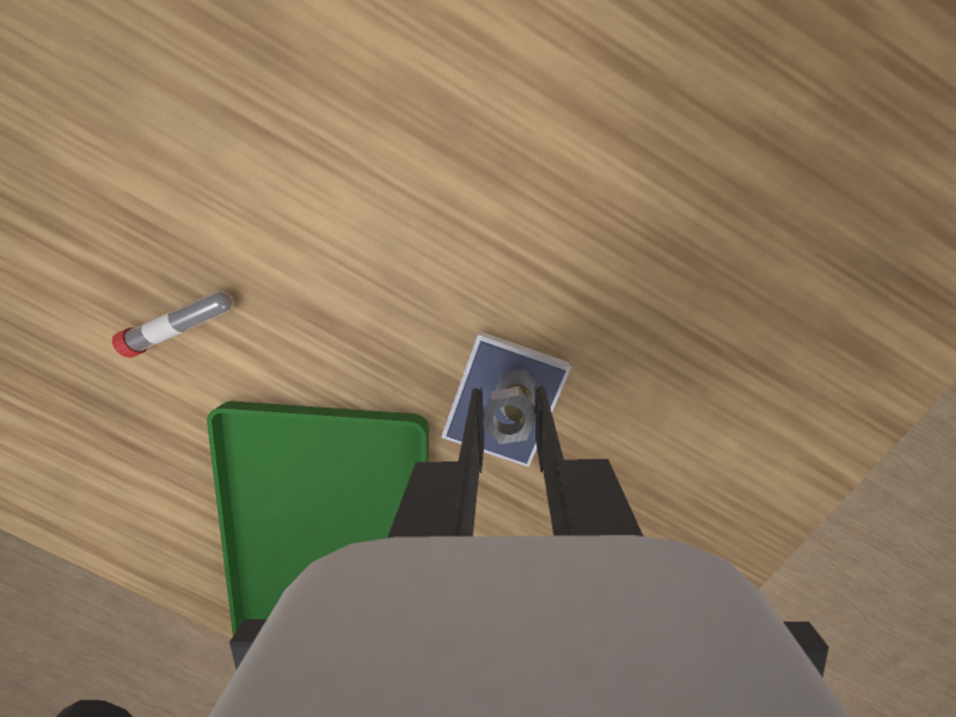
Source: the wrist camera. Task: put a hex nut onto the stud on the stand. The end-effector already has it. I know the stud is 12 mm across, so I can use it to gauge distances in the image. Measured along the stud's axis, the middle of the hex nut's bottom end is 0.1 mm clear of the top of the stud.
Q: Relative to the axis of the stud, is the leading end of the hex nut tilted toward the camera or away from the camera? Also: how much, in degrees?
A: 0°
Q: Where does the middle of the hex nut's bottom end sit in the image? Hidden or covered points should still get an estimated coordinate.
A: (508, 410)
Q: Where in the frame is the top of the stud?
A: (518, 410)
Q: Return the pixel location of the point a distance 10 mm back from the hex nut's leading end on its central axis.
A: (509, 420)
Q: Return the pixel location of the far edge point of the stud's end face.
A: (519, 422)
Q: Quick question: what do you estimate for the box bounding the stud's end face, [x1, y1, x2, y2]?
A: [504, 397, 532, 422]
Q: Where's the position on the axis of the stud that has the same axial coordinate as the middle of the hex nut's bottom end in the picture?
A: (518, 410)
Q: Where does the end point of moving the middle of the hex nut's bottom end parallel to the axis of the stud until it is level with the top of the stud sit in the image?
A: (508, 410)
